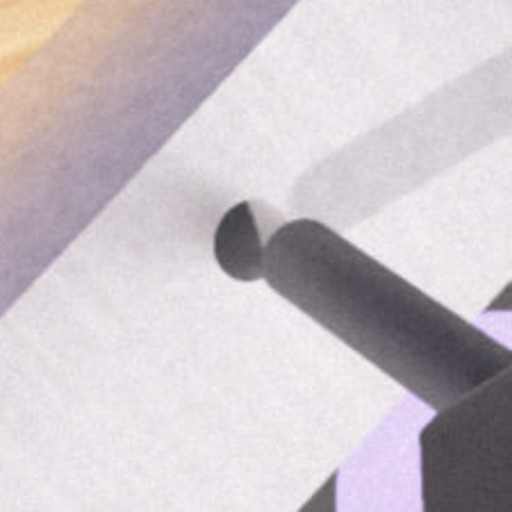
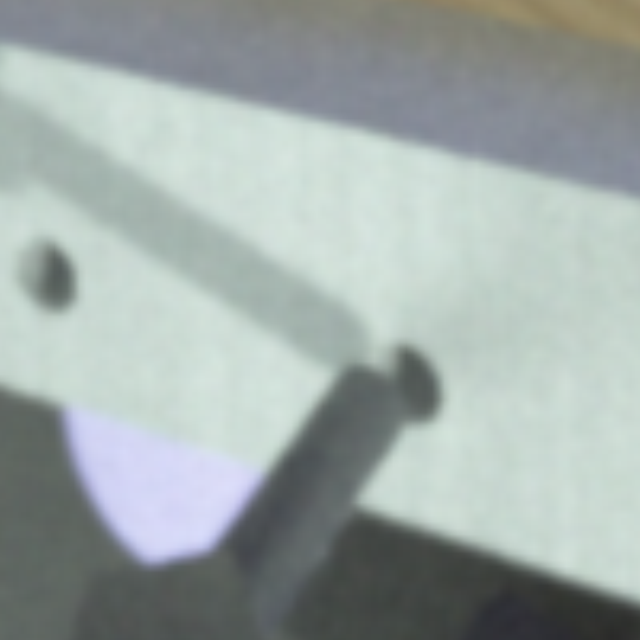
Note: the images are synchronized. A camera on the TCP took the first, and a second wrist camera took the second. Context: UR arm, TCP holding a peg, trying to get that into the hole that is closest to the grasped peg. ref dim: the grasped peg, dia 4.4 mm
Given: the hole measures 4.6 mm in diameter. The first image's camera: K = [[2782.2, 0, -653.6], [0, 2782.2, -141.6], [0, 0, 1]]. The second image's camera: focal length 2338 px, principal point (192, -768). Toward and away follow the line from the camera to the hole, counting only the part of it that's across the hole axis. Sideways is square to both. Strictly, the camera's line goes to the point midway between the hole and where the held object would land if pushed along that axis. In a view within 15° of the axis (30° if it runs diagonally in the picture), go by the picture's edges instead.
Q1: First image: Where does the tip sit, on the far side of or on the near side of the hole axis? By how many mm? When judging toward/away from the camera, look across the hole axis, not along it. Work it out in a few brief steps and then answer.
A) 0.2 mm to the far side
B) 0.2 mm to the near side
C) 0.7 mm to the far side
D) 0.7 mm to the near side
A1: The first image: tip at (296, 255), hole at (251, 240)
The second image: tip at (370, 402), hole at (404, 384)
Let g be the gap along the axis, d the offset away from the first image's camera, and s the offset downward in the first image
s ≈ -0.3 mm
In the first image it looks 2.3 mm out along the axis: 0.58 g + 0.81 d = 2.3
In the second image it looks 1.9 mm out along the axis: 0.65 g - 0.41 d - 0.65 s = 1.9
Solving: g = 3.0 mm, d = 0.7 mm
=> C
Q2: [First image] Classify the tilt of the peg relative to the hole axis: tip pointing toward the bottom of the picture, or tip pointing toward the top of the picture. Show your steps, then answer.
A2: Tip at (296, 255)
10 mm back along its center line: (399, 328)
If it were straight, that would be at (413, 310)
The difference has a component of 22.2 px toward the bottom of the picture
At about 20.47 px/mm, that's 22.2 / 20.47 = 1.1 mm
Its rear end leans asin(1.1 / 10) = 6° that way, so its tip points toward the top of the picture
=> Up
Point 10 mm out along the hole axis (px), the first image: (363, 293)
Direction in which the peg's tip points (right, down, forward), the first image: [-0.18, -0.22, 0.96]
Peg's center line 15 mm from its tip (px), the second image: (256, 567)
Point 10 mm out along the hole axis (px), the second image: (315, 483)
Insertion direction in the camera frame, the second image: [0.52, -0.08, 0.85]
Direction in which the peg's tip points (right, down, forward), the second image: [0.43, -0.07, 0.90]
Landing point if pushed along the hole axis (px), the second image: (397, 373)
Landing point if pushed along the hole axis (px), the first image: (263, 240)
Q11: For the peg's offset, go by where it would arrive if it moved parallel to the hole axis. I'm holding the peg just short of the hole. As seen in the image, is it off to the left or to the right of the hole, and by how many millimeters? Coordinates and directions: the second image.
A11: To the left, 0.7 mm
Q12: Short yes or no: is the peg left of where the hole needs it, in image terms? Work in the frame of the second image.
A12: Yes
